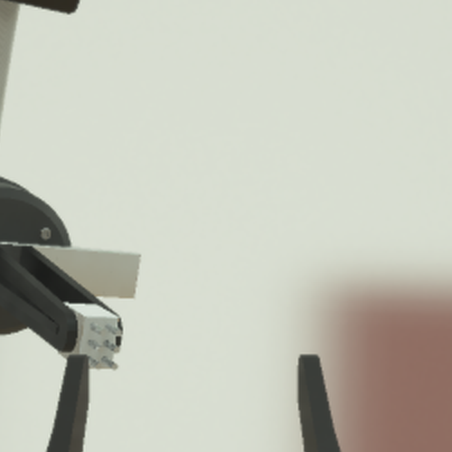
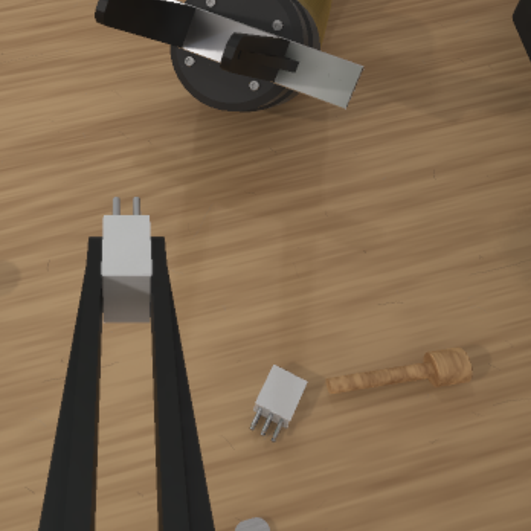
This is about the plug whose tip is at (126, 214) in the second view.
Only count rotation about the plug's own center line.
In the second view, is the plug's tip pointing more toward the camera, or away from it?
Away
